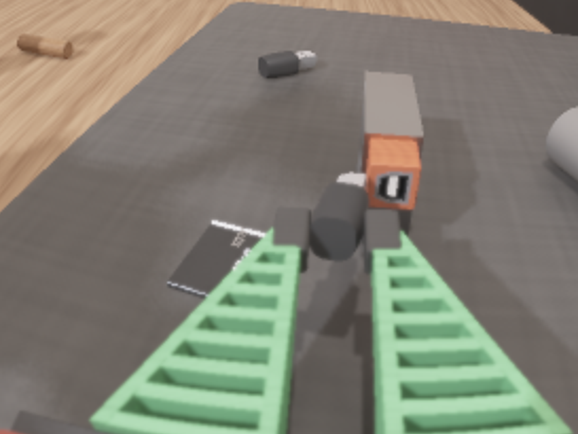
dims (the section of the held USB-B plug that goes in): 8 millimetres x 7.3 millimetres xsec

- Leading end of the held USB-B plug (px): (352, 185)
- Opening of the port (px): (393, 187)
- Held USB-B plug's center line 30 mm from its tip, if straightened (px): (348, 256)
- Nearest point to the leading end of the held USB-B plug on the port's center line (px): (393, 189)
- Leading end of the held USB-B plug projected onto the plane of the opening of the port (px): (352, 183)
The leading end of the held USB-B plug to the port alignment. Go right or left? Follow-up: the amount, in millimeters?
Right, 11 mm
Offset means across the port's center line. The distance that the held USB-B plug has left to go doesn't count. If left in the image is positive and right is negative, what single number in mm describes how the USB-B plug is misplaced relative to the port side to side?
+11 mm
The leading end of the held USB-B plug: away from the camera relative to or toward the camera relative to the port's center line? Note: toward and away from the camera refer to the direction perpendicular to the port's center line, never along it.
Toward
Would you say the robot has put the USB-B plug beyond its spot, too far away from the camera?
No
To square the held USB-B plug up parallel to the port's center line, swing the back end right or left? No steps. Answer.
Right
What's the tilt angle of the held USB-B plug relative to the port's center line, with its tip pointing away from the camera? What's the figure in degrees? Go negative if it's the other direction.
10
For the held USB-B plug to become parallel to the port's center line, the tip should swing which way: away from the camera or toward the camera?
Toward
